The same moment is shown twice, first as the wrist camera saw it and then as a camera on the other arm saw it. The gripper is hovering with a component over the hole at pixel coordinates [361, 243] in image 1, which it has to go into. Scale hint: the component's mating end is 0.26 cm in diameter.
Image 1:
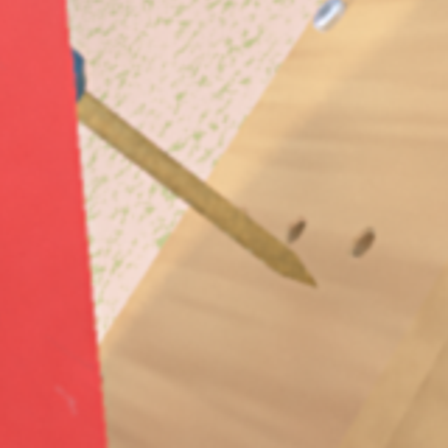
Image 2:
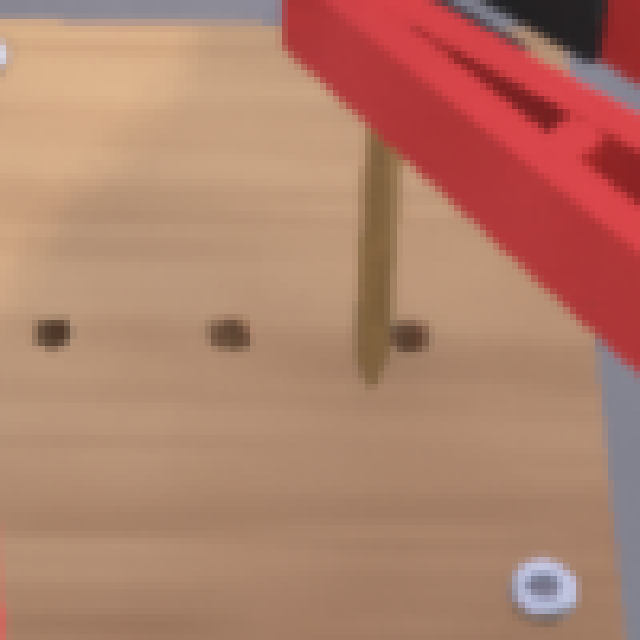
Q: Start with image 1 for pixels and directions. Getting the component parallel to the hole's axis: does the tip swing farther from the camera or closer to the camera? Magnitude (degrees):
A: 0°

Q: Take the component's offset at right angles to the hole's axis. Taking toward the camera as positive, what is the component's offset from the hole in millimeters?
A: -2 mm

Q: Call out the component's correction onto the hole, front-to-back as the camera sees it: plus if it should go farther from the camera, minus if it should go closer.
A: -2 mm
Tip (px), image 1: (316, 286)
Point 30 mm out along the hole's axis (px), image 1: (123, 52)
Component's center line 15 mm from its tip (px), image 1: (201, 197)
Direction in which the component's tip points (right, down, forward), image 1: [0.71, 0.59, 0.38]
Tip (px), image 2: (370, 387)
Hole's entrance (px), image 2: (407, 334)
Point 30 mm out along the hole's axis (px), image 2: (427, 42)
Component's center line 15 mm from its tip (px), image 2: (377, 249)
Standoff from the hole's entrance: 0 mm
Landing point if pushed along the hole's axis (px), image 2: (370, 388)
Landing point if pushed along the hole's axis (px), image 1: (317, 287)

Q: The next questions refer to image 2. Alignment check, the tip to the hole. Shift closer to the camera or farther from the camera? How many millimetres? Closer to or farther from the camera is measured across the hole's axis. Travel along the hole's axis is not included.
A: 6 mm farther

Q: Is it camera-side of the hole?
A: Yes.

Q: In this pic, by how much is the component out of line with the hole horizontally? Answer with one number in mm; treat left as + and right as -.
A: +3 mm

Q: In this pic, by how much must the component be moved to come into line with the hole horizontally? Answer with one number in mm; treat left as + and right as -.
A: -3 mm
